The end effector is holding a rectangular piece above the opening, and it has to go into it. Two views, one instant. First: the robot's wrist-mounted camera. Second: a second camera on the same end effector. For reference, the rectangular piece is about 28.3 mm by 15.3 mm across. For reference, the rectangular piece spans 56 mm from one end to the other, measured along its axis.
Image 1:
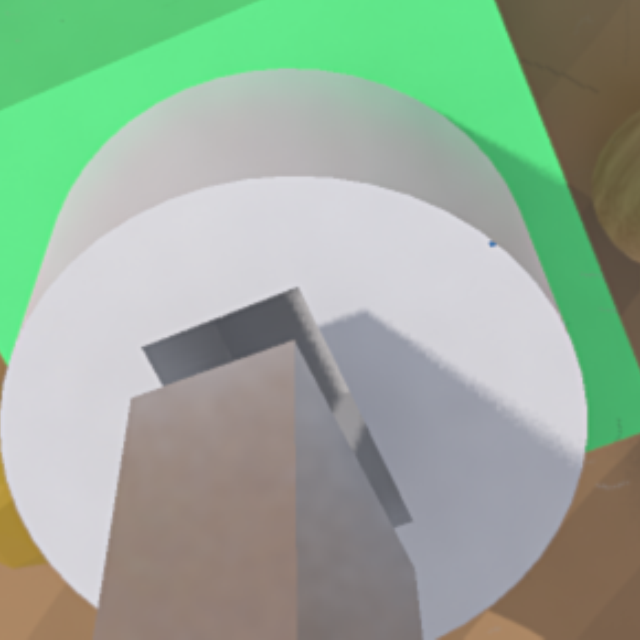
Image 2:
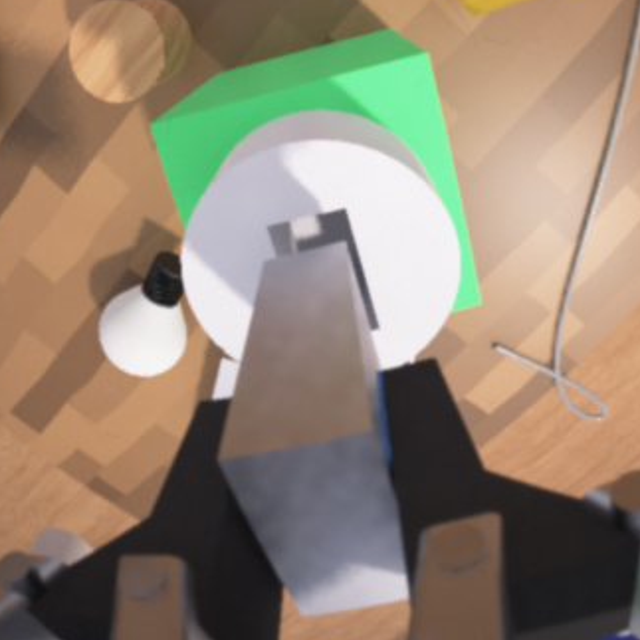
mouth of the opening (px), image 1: [281, 436]
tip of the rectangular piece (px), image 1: [278, 486]
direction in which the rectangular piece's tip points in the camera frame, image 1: [0.01, -0.46, 0.89]
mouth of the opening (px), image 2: [325, 280]
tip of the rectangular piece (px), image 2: [325, 317]
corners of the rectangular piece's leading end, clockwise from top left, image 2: [264, 260], [345, 240], [381, 368], [306, 386]
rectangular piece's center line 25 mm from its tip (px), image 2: [327, 389]
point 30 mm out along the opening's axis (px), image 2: [323, 367]
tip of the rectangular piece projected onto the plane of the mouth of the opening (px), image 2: [325, 290]
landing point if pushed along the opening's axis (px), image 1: [277, 416]
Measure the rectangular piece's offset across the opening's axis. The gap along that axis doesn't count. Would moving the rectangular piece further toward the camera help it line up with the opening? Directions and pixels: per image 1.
No
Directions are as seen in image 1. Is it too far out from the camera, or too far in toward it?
Too far in toward the camera, 2.3 mm.
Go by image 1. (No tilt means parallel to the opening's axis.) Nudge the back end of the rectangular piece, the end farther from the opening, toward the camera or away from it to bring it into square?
Toward the camera
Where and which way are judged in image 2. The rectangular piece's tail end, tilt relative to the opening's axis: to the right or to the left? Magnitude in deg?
1° right
